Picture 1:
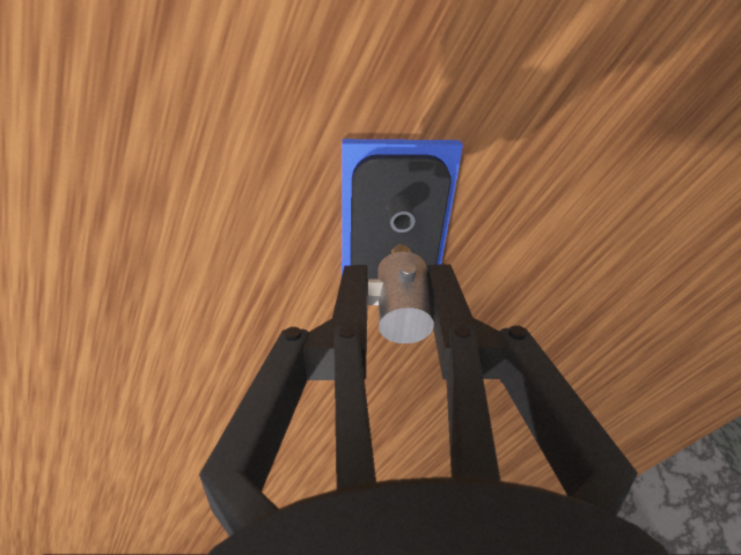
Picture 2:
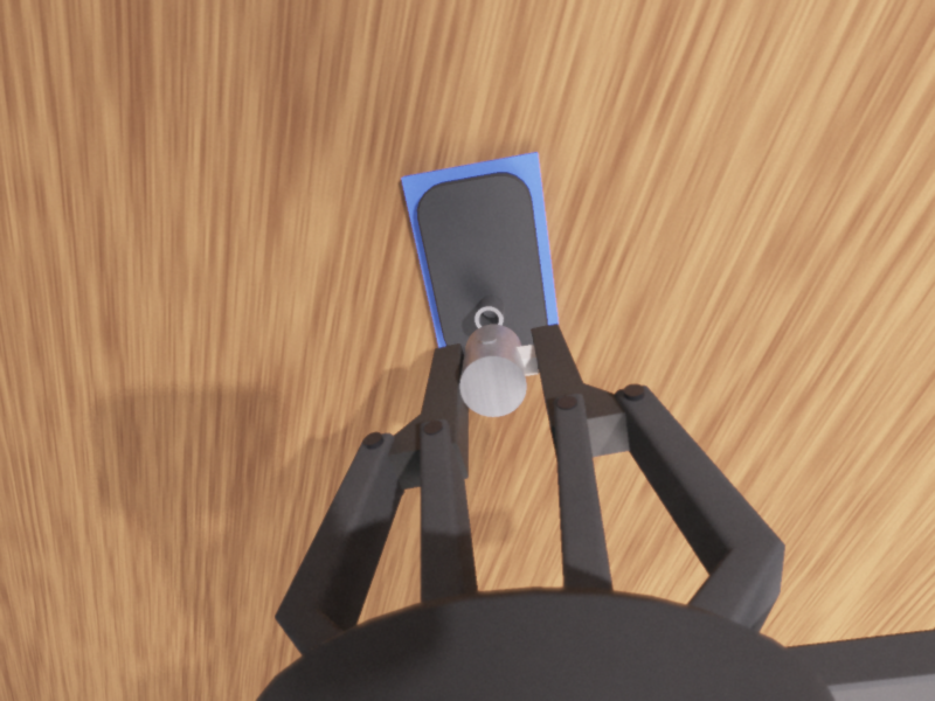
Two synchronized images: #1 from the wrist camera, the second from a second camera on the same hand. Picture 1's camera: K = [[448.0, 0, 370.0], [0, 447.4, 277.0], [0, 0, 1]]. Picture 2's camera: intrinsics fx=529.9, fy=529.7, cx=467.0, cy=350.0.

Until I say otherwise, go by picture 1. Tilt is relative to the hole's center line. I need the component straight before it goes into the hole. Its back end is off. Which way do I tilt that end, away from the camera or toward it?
Toward the camera.
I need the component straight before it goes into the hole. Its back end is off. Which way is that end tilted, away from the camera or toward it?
Away from the camera.
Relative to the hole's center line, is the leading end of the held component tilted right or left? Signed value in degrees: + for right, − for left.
5
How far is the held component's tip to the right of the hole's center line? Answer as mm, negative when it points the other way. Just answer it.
-3.1
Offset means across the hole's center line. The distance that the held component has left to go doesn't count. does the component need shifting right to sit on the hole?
yes
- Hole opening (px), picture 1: [402, 222]
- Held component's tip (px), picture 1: [400, 249]
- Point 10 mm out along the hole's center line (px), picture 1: [405, 235]
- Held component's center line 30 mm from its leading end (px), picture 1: [404, 305]
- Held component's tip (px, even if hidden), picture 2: [493, 338]
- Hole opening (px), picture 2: [488, 319]
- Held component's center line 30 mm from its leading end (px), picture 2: [493, 373]
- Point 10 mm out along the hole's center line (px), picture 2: [486, 330]
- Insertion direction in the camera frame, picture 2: [0.11, -0.42, 0.90]
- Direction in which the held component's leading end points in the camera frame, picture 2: [0.05, -0.35, 0.93]
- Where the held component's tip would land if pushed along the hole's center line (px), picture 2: [497, 318]
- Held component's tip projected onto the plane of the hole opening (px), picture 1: [395, 222]
